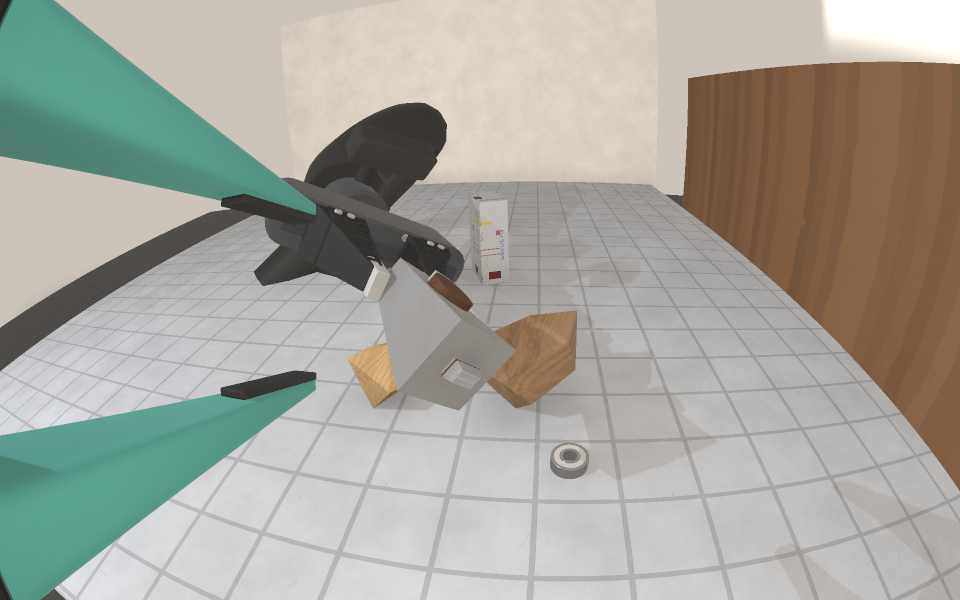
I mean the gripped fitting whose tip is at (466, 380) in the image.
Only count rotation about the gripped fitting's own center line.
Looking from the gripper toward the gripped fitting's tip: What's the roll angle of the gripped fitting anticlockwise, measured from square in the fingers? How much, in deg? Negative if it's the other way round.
14
